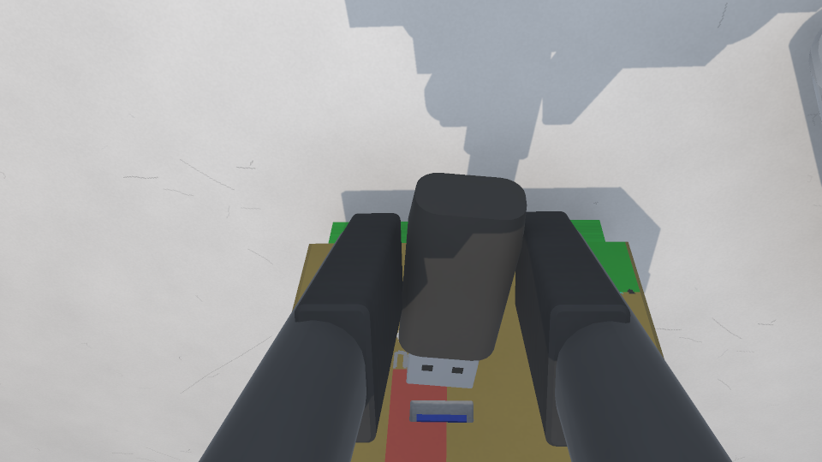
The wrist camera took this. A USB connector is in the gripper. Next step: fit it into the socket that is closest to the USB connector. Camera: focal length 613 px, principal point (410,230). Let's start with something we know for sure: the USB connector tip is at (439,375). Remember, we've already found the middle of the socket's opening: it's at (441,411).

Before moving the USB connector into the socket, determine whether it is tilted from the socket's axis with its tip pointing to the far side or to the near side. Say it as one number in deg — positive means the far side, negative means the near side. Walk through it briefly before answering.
Tip at (439,375)
30 mm back along its center line: (458,265)
If it were straight, that would be at (434,259)
The difference has a component of 6.3 px to the near side
At about 4.73 px/mm, that's 6.3 / 4.73 = 1.3 mm
Its tail end leans asin(1.3 / 30) = 2° that way, so its tip points to the far side
Final answer: 2
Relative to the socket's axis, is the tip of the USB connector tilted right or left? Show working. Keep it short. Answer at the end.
Tip at (439,375)
30 mm back along its center line: (458,265)
If it were straight, that would be at (434,259)
The difference has a component of 24.0 px right
At about 6.69 px/mm, that's 24.0 / 6.69 = 3.6 mm
Its tail end leans asin(3.6 / 30) = 7° that way, so its tip points left
Final answer: left
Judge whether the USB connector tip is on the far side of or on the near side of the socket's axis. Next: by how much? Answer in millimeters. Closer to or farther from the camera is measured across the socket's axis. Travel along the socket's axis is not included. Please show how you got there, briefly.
Tip at (439,375), socket at (441,411)
Gap along the axis ≈ 9.6 mm
Pushed straight in, it lands at (440,405)
Its miss has a component of 6.3 px to the far side
Scale that way ≈ 4.59 px/mm
Offset = 6.3 / 4.59 = 1.4 mm
Final answer: 1.4 mm to the far side
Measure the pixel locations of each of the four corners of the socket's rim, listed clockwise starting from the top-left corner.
(410,400), (473,400), (473,422), (409,421)
